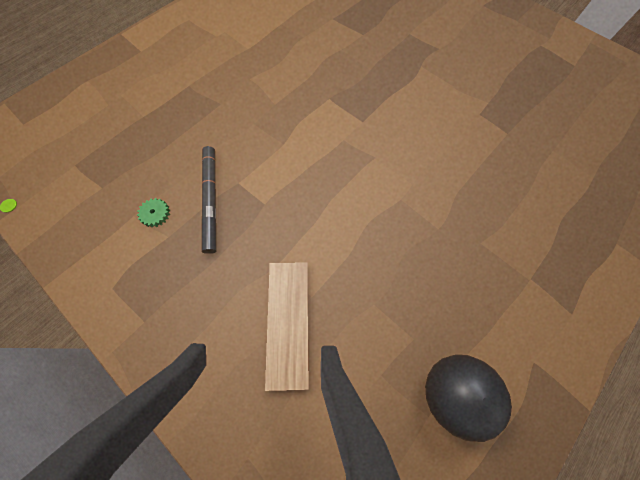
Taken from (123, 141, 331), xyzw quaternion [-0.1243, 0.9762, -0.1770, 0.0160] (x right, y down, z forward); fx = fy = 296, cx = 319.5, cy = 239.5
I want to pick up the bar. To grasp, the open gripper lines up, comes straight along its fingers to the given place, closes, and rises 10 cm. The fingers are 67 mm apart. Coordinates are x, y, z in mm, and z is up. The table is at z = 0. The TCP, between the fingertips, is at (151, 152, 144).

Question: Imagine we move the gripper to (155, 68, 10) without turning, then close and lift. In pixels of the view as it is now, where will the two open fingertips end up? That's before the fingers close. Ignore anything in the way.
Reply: (274, 273) and (334, 275)

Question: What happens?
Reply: A finger hits the bar on the way in.

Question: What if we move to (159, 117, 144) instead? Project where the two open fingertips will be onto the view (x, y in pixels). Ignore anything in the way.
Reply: (216, 294) and (323, 296)

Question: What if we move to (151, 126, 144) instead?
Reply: (222, 312) and (331, 314)
